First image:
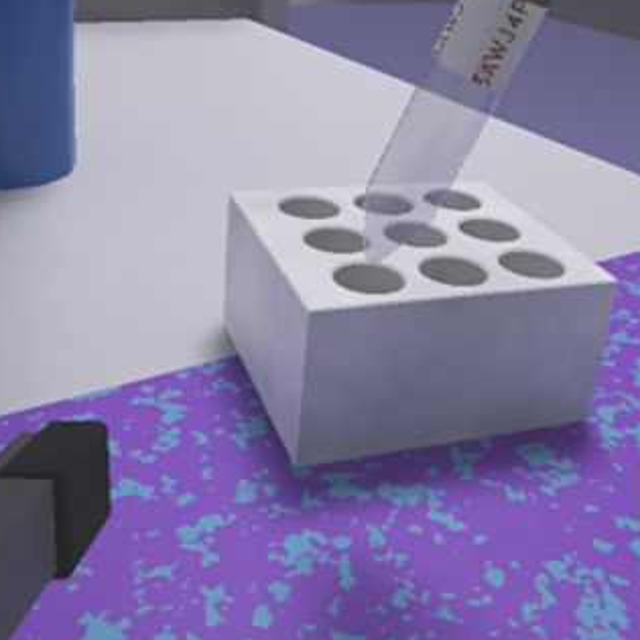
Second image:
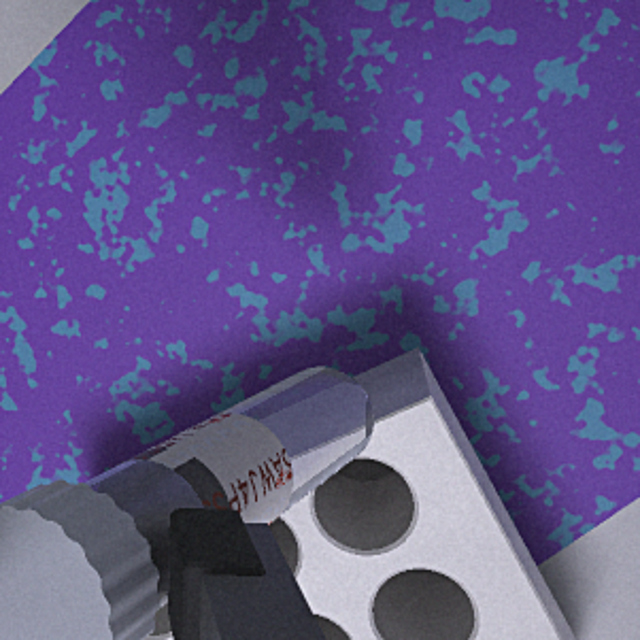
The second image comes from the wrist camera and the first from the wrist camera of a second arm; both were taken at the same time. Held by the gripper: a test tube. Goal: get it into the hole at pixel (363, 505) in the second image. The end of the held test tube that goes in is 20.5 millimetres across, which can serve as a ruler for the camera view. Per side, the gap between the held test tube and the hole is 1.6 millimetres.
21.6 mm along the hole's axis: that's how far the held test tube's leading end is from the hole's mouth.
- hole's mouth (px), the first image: (369, 276)
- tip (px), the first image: (371, 258)
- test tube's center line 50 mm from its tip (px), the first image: (452, 102)
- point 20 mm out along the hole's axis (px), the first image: (375, 219)
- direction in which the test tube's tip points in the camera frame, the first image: [-0.42, 0.82, 0.38]
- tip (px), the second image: (355, 395)
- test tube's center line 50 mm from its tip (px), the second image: (259, 456)
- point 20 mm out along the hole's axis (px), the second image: (363, 536)
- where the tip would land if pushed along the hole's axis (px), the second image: (356, 373)
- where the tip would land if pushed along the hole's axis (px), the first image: (363, 325)

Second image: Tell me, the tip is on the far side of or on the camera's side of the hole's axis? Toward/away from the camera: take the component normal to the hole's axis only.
camera's side

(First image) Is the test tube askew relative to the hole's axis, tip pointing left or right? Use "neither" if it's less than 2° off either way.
left

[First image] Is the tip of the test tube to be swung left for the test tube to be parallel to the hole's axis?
no

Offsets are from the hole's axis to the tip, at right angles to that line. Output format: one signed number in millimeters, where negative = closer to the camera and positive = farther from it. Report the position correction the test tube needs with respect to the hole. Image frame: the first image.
33.2

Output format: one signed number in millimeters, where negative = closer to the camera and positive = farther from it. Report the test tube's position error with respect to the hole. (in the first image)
-33.2
